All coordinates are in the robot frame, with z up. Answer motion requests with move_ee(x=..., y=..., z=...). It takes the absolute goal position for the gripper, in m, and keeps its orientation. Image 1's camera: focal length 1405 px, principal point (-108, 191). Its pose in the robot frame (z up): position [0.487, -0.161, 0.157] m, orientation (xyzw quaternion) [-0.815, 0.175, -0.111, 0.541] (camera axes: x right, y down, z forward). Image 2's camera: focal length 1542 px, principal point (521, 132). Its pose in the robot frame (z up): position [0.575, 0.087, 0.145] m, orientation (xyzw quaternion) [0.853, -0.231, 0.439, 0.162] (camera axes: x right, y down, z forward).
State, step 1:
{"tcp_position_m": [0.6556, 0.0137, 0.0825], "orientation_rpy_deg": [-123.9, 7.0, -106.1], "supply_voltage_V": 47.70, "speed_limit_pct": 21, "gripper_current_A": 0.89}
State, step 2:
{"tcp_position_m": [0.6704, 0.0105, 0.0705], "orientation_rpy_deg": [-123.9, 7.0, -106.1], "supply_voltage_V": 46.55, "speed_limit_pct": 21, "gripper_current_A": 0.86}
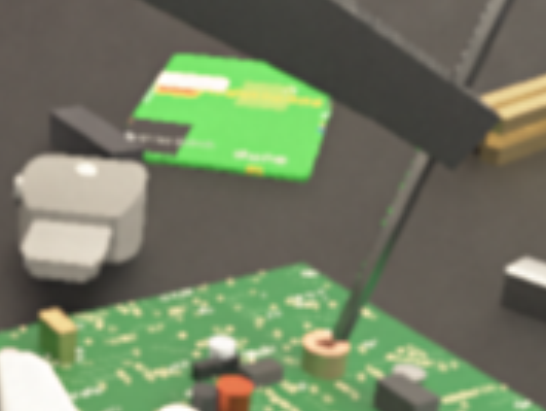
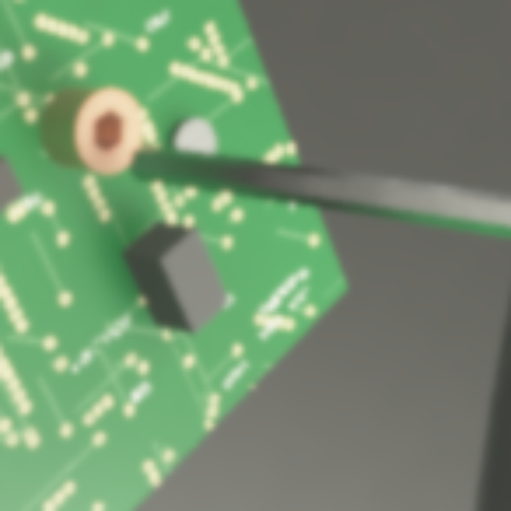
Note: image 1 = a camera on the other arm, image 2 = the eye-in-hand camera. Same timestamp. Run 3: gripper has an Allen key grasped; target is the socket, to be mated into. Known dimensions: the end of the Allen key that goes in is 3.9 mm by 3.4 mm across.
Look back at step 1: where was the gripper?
[0.6556, 0.0137, 0.0825]
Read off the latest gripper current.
0.86 A
